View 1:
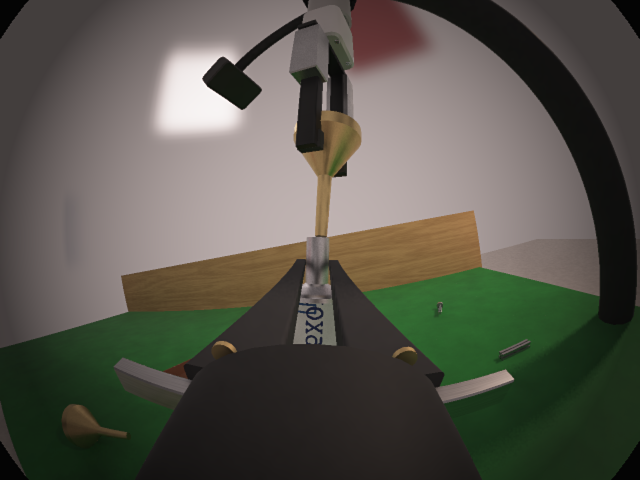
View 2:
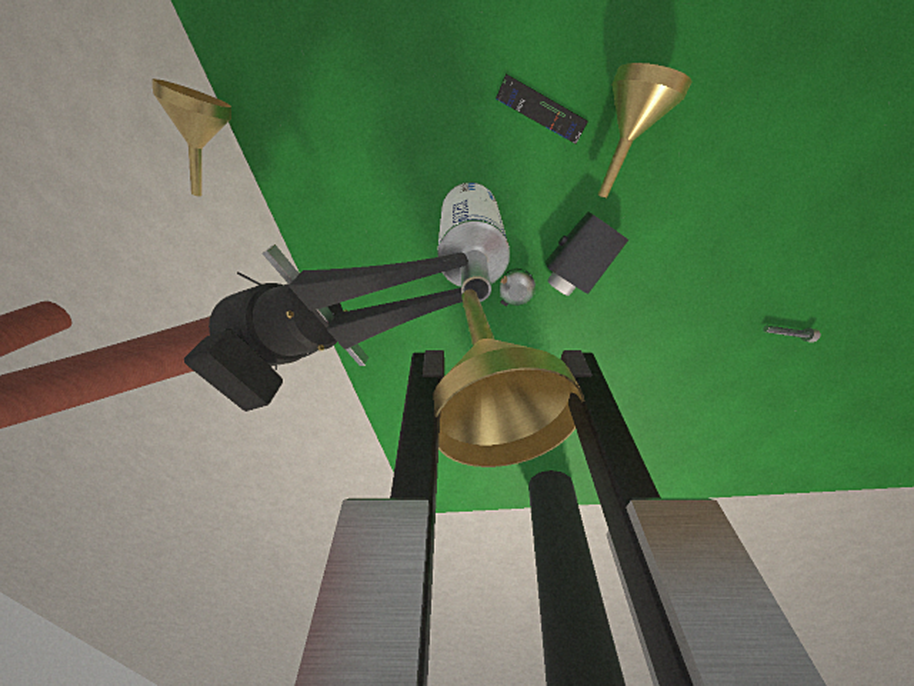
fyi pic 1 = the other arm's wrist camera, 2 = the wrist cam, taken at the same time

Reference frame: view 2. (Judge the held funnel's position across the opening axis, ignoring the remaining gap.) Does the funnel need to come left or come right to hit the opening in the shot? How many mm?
Right, 4 mm

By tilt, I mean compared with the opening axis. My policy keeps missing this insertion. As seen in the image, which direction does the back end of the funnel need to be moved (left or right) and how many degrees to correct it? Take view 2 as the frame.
Left, 8 degrees

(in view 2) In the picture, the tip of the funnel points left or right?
left

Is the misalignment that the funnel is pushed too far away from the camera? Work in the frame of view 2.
Yes

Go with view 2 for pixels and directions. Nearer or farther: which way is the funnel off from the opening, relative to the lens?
Farther
